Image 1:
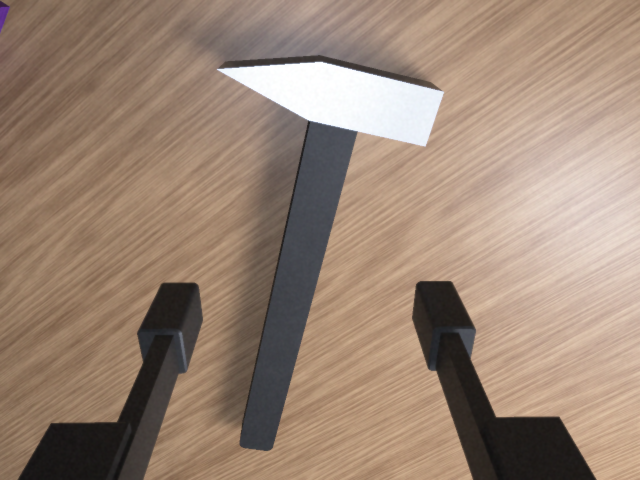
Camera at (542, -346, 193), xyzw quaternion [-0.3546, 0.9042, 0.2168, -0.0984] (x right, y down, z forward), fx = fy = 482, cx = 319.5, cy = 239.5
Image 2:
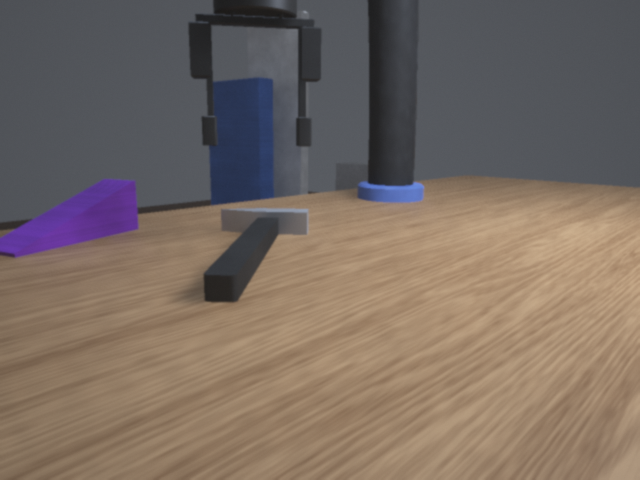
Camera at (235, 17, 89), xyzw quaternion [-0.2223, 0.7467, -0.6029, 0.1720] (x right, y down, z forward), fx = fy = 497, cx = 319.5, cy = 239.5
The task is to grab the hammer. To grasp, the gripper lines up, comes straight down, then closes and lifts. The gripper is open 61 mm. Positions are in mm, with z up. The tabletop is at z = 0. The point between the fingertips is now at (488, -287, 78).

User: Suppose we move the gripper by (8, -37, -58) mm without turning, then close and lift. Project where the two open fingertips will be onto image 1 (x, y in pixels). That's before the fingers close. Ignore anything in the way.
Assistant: (276, 133) and (443, 134)

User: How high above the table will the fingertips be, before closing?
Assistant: 19 mm

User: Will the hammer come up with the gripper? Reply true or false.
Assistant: false

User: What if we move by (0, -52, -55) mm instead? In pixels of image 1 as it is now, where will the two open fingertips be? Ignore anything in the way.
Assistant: (321, 120) and (493, 121)

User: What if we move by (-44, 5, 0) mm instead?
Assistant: (303, 389) and (492, 387)

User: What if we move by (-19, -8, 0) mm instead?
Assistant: (270, 322) and (475, 320)

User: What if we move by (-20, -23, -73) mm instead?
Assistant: (306, 194) and (451, 194)

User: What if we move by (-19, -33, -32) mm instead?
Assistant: (323, 217) and (503, 217)

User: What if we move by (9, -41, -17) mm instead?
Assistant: (274, 162) and (487, 162)

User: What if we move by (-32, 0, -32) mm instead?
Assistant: (290, 299) and (455, 298)

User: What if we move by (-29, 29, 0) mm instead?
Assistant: (220, 406) and (407, 404)
